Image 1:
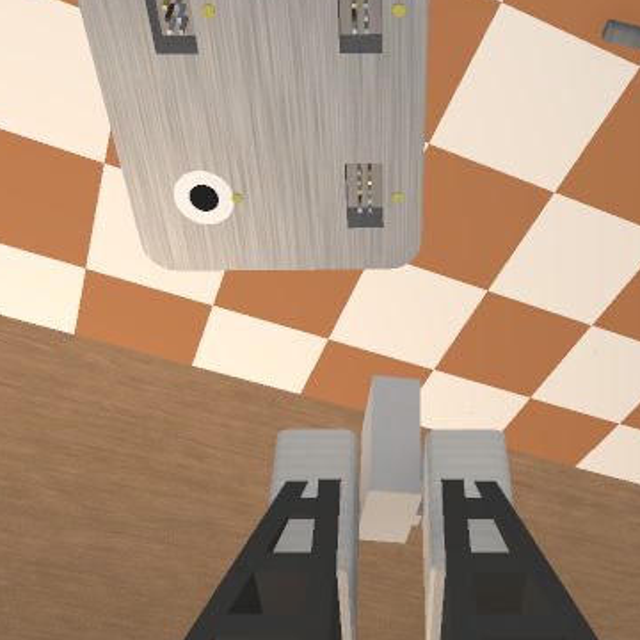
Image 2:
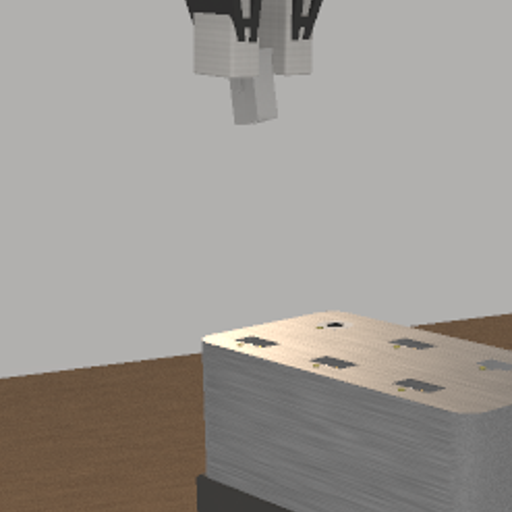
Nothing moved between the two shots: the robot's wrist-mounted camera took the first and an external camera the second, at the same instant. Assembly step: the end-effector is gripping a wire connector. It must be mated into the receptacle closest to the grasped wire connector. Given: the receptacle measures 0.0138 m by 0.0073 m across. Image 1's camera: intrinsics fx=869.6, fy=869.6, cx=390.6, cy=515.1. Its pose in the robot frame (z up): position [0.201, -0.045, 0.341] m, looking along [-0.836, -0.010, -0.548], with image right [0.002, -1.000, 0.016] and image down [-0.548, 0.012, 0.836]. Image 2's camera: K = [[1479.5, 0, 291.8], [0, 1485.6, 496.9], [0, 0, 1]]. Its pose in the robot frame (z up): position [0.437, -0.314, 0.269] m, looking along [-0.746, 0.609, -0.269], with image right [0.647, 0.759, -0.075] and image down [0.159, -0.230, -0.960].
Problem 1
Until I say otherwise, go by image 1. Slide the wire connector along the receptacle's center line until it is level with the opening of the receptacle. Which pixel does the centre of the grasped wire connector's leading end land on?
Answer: (384, 163)
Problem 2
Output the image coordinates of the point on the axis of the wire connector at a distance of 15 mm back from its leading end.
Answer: (388, 494)
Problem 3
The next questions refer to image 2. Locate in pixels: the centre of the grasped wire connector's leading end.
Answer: (256, 121)
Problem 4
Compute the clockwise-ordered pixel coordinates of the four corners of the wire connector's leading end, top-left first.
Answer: (234, 125), (258, 119), (278, 117), (254, 124)
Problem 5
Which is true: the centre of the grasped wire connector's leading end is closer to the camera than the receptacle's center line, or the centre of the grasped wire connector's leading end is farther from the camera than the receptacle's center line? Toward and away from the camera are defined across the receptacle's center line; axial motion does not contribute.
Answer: closer
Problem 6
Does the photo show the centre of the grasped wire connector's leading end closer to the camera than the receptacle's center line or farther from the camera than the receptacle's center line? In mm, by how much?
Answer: closer, 7.8 mm
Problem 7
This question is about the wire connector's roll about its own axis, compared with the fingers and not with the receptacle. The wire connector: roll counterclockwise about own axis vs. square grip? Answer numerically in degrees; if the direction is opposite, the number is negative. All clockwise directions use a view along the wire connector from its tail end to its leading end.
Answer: -8.2
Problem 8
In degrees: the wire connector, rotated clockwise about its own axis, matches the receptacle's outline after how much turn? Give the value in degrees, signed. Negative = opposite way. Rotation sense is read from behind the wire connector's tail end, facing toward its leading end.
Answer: -8.2
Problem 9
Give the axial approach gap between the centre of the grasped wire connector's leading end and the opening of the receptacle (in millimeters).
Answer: 64.5 mm
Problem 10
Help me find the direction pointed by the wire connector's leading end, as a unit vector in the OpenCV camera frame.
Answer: [0.12, 0.98, 0.17]
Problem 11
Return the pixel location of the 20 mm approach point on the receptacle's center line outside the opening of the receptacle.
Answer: (255, 275)
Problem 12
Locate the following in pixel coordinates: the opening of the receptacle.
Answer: (257, 341)
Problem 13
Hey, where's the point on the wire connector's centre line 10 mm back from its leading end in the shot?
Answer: (251, 84)
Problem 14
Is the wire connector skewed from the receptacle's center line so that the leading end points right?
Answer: yes
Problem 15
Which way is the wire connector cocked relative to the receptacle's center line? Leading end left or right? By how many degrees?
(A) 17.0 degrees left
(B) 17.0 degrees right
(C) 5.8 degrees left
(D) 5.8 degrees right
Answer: D
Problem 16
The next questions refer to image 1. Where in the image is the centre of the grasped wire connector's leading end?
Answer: (390, 402)
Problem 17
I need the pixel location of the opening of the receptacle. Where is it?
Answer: (364, 196)
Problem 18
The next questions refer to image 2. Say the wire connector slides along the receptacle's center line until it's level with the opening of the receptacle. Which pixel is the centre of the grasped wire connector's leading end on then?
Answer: (261, 348)
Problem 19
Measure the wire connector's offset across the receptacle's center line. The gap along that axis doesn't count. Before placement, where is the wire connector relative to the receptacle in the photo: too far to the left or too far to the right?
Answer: It's too far to the right.
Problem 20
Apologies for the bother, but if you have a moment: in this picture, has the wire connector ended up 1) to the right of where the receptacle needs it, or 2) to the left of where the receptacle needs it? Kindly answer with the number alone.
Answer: 1
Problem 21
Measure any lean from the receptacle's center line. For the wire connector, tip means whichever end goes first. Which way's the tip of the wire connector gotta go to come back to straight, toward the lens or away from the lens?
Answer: Away
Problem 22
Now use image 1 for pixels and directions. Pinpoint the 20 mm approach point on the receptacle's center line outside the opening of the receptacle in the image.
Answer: (364, 257)
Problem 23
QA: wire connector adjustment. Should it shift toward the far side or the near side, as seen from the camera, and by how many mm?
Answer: Far side, 6.9 mm
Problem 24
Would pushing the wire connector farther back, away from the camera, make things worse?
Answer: No
